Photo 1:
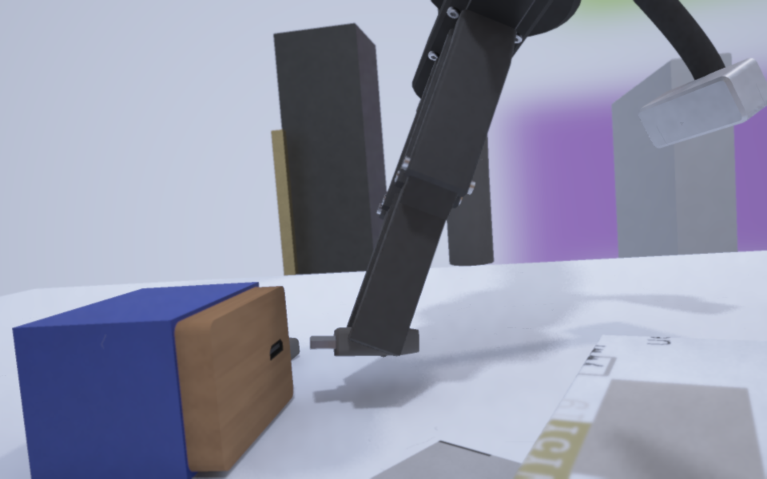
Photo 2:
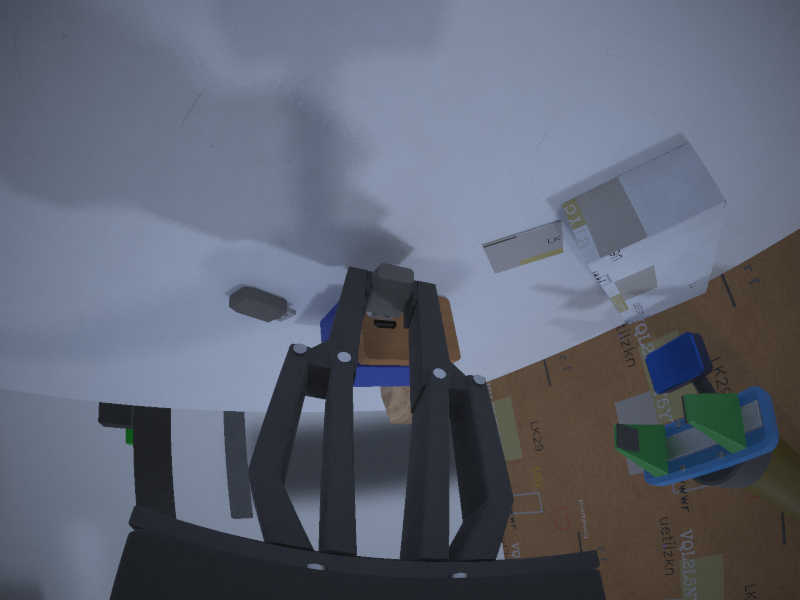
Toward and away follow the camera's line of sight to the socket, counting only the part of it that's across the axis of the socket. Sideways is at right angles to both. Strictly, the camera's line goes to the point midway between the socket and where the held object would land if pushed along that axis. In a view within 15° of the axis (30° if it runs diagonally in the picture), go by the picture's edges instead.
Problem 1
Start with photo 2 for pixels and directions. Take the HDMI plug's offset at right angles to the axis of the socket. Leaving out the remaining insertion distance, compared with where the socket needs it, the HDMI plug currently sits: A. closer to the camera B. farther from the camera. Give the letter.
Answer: A
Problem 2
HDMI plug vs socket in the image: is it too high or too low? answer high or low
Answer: high
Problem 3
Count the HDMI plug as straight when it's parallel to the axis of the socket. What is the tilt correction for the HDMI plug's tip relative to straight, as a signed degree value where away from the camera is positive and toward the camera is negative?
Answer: -10.1°
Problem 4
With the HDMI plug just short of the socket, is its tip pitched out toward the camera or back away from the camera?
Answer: Back away from the camera
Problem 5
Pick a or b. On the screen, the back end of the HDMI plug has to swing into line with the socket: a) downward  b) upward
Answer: a
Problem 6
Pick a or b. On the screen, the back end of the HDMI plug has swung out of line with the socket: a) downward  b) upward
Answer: b
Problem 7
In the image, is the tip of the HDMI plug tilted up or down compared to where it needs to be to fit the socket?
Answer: down
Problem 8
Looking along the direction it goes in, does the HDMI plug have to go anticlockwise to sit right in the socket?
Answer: Yes
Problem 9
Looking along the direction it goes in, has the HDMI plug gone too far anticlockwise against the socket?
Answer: No
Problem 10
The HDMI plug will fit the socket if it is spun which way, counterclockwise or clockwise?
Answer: counterclockwise
